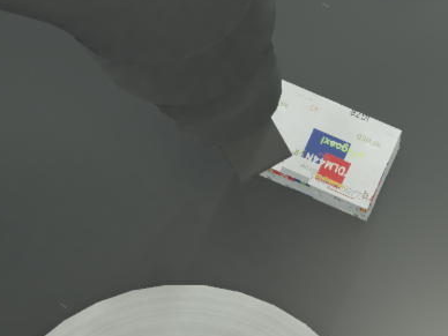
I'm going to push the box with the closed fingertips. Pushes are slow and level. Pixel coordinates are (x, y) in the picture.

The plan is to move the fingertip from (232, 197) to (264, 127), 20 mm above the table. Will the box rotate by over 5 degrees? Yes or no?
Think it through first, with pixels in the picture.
In the picture, it goes mostly up.
The center of mass is at (318, 149).
The push's line passes left of the center of mass.
Pushing up, left of the center of mass, turns it clockwise.
Answer: Yes
